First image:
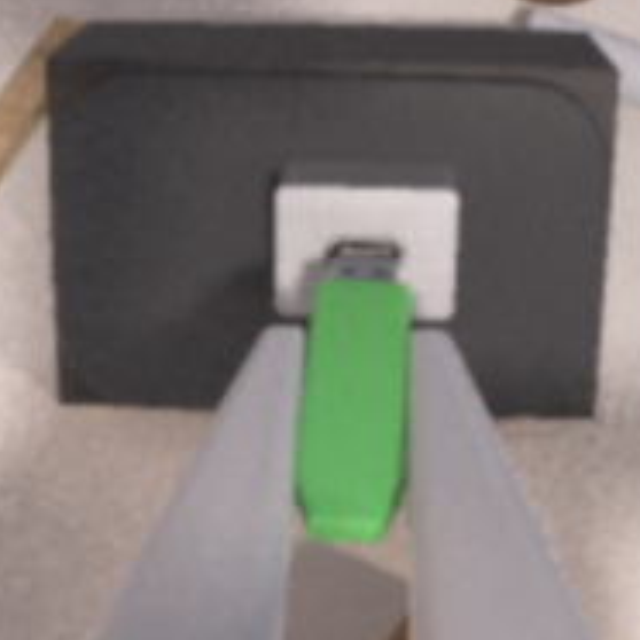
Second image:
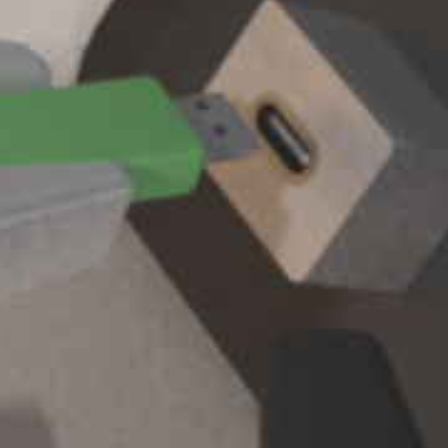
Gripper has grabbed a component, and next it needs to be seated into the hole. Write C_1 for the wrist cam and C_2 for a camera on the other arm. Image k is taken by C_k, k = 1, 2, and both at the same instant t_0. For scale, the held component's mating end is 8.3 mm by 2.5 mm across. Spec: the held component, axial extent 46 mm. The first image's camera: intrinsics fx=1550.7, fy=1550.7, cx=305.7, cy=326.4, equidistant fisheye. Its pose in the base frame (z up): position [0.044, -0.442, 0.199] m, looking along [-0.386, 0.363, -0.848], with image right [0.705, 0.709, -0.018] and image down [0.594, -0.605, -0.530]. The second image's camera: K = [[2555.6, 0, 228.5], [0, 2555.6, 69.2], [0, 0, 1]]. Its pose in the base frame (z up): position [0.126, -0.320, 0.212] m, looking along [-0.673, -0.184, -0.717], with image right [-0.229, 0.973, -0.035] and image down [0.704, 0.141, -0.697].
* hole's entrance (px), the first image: [365, 253]
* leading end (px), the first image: [365, 263]
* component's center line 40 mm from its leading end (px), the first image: [348, 490]
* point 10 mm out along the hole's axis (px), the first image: [364, 277]
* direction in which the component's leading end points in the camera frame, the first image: [0.07, -0.63, 0.78]
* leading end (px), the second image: [237, 124]
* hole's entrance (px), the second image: [282, 138]
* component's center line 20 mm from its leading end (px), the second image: [46, 150]
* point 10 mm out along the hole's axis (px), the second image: [207, 125]
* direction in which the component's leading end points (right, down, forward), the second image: [0.85, -0.11, 0.52]
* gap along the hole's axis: 6.5 mm
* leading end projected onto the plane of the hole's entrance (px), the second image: [286, 132]
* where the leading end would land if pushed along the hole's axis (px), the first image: [365, 248]
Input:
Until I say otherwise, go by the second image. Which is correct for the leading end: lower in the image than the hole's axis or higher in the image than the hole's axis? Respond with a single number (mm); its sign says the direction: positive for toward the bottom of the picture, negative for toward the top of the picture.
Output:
-0.6
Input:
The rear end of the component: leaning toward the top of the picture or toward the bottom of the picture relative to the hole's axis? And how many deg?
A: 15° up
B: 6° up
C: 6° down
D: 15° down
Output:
D
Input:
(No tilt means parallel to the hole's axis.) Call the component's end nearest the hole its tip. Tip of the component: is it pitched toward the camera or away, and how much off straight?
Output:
Toward, 12°
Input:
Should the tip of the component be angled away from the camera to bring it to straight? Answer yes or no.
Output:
yes
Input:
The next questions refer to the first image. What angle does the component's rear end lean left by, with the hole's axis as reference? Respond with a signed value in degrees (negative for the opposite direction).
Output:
1
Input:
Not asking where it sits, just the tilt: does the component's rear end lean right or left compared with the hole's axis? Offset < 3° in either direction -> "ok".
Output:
ok
